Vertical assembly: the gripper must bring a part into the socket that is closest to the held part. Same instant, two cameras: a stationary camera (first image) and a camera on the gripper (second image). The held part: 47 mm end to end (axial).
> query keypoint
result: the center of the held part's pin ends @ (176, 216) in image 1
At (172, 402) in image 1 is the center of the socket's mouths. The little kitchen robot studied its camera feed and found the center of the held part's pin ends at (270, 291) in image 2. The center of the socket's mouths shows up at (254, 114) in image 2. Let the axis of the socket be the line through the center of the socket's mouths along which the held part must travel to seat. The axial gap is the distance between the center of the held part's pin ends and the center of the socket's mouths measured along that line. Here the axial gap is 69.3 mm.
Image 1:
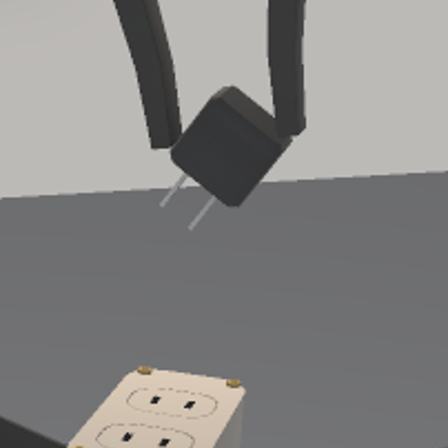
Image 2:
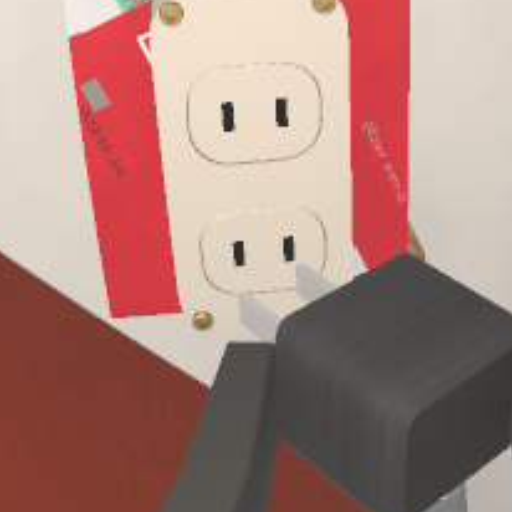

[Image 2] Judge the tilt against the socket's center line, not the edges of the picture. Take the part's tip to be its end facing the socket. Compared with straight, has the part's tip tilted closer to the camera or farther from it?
Closer to the camera.

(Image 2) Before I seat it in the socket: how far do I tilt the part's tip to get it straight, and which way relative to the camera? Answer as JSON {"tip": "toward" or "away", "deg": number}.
{"tip": "away", "deg": 6}

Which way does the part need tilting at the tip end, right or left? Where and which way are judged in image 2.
Right

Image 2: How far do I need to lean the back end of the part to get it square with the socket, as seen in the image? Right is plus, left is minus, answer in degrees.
-32°

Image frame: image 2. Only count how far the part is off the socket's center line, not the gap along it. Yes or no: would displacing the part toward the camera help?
Yes

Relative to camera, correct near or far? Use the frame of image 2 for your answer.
Near

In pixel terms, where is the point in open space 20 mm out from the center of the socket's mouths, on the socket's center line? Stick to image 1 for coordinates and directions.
(176, 349)

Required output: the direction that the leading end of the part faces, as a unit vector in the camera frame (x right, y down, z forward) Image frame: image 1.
[-0.59, 0.73, 0.34]

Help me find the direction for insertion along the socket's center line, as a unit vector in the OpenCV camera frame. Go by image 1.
[-0.08, 0.97, 0.25]

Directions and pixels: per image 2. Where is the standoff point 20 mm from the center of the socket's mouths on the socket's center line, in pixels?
(262, 153)

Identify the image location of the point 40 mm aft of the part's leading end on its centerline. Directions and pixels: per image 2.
(436, 410)

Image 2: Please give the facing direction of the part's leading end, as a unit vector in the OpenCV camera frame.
[-0.66, -0.33, 0.67]

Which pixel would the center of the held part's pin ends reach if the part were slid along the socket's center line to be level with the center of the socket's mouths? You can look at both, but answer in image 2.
(242, 123)

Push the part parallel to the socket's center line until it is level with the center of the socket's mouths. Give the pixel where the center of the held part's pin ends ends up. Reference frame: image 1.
(163, 403)

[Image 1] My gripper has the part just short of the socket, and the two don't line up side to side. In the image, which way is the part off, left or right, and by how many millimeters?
Left, 3 mm

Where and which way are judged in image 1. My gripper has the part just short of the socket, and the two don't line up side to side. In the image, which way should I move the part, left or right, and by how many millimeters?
Right, 3 mm

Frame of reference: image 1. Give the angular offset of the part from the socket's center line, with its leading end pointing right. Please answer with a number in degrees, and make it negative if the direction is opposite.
-31
